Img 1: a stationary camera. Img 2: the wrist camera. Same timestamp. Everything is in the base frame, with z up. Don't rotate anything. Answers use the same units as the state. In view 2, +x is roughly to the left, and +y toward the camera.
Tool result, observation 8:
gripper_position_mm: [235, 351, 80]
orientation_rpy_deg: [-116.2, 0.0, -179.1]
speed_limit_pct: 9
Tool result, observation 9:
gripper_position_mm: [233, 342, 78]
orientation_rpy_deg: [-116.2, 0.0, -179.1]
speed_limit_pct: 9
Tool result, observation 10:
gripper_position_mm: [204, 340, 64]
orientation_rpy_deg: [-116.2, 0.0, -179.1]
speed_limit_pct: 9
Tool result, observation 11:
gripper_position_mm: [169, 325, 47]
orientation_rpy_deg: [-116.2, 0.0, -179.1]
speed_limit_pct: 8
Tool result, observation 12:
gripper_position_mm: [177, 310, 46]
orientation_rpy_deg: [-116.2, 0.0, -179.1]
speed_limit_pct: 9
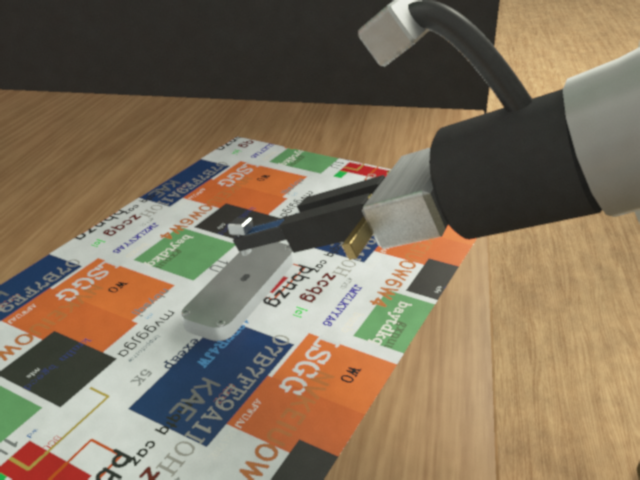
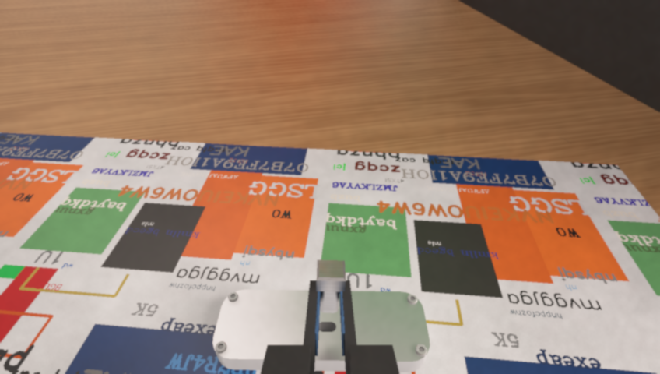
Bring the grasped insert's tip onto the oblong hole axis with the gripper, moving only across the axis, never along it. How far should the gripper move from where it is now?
[1, -3, 0]
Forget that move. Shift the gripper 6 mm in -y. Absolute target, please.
[177, 304, 46]
